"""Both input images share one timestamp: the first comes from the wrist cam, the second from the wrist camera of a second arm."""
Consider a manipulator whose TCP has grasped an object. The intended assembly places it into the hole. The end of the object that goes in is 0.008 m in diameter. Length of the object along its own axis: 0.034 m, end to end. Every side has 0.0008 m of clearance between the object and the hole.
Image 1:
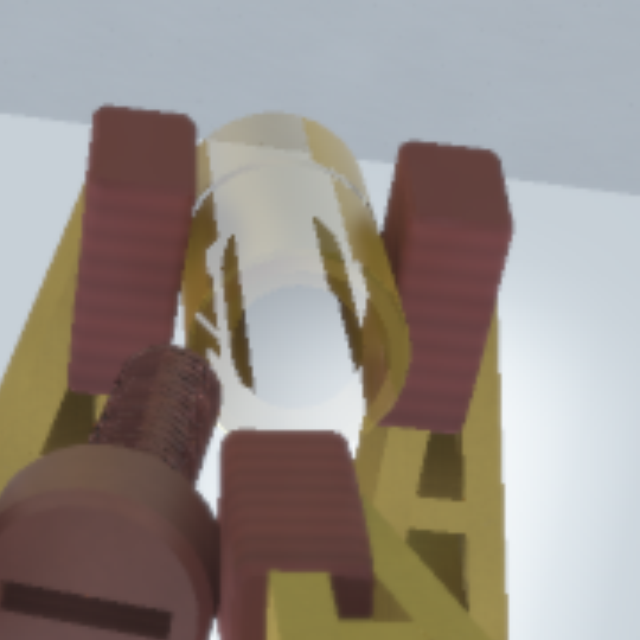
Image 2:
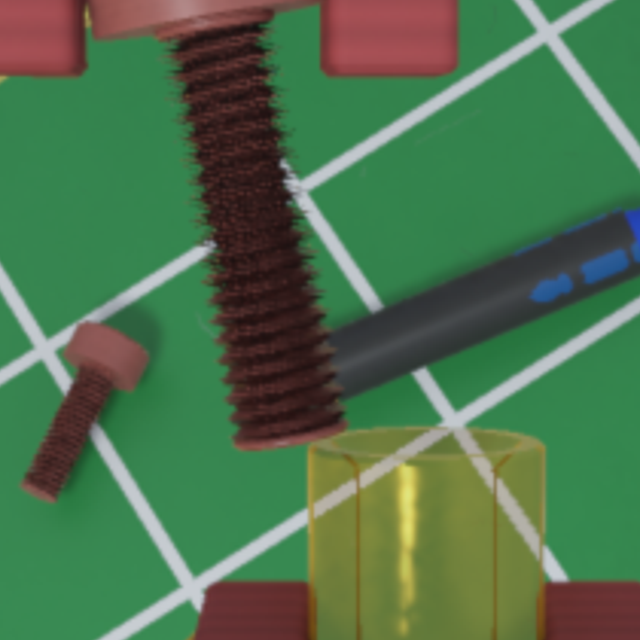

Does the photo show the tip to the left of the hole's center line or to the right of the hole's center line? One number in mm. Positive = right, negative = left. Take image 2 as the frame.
-9
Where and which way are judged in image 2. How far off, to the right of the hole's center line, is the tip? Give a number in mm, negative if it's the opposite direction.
-9
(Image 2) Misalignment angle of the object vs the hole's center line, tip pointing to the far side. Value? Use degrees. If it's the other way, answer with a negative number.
1
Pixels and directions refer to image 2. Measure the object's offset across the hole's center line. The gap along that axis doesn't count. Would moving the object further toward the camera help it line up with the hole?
No
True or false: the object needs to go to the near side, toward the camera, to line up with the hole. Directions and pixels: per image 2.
False
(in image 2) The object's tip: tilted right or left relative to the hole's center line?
Right
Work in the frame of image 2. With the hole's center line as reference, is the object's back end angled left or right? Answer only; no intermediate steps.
Left
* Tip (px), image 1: (169, 393)
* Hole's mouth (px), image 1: (298, 356)
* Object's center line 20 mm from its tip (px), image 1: (123, 511)
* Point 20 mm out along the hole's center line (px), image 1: (319, 473)
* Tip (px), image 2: (292, 438)
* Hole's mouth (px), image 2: (426, 442)
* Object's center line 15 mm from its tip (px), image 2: (248, 208)
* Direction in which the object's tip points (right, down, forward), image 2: [0.17, 0.96, 0.24]
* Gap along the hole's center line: 1 mm
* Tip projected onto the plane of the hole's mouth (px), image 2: (292, 449)
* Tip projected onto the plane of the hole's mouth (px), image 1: (169, 389)
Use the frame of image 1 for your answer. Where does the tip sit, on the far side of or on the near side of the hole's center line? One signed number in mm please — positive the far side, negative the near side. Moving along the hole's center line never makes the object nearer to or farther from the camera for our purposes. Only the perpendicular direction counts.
1
